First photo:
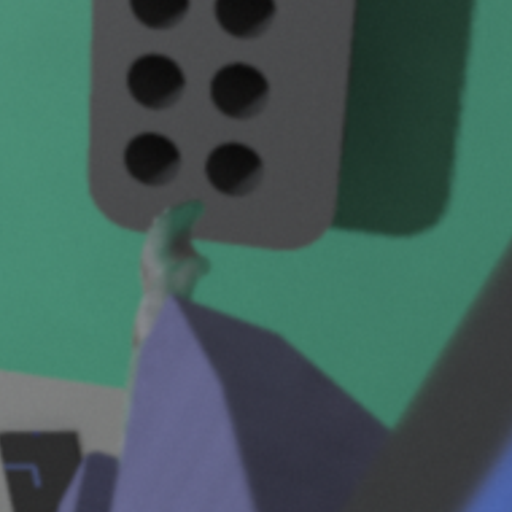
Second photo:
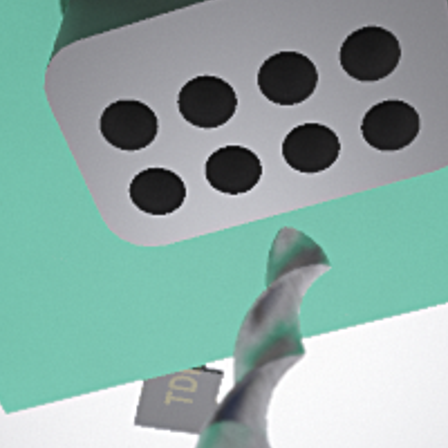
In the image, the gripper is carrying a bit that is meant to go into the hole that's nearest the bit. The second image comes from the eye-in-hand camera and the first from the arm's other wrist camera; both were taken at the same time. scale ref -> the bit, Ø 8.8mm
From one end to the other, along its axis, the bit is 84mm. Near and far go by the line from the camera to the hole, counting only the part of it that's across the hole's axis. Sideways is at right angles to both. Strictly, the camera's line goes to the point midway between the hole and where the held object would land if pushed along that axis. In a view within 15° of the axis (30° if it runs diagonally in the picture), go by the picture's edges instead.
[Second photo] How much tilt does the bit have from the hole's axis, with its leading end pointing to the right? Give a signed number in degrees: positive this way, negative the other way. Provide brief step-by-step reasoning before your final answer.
Leading end at [303, 247]
30 mm back along its center line: [264, 365]
If it were straight, that would be at [318, 394]
The difference has a component of 50.3 px to the left
At about 8.47 px/mm, that's 50.3 / 8.47 = 5.9 mm
Its rear end leans asin(5.9 / 30) = 11° that way, so its leading end points to the right
Answer: +11
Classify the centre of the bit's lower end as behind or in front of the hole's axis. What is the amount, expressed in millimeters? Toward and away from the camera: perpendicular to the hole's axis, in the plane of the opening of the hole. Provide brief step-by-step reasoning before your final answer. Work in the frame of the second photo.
The second photo: leading end at [303, 247], hole at [287, 78]
The first photo: leading end at [177, 219], hole at [239, 91]
Let g be the gap along the axis, d the offset away from the second photo's camera, and s the offset to the right in the second photo
s ≈ -0.2 mm
In the second photo it looks 24.0 mm out along the axis: 0.45 g + 0.89 d = 24.0
In the first photo it looks -1.1 mm across the axis (right is positive): -0.99 d + 0.11 s = -1.1
Solving: g = 51.2 mm, d = 1.1 mm
Answer: 1.1 mm behind
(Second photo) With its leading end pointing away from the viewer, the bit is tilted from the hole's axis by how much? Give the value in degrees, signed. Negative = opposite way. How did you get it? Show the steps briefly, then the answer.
Leading end at [303, 247]
30 mm back along its center line: [264, 365]
If it were straight, that would be at [318, 394]
The difference has a component of 27.6 px toward the viewer
At about 6.39 px/mm, that's 27.6 / 6.39 = 4.3 mm
Its rear end leans asin(4.3 / 30) = 8° that way, so its leading end points away from the viewer
Answer: +8
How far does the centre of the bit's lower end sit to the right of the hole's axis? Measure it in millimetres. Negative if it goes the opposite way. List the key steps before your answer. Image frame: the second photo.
Leading end at [303, 247], hole at [287, 78]
Gap along the axis ≈ 51.6 mm
Pushed straight in, it lands at [286, 83]
Its miss has a component of 1.3 px to the left
Scale that way ≈ 5.51 px/mm
Offset = 1.3 / 5.51 = 0.2 mm
Answer: -0.2
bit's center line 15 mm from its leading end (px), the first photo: [176, 257]
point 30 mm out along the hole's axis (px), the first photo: [211, 159]
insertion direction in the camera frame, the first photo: [0.17, -0.28, 0.95]
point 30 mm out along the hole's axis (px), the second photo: [296, 163]
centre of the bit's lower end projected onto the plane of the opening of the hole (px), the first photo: [234, 88]
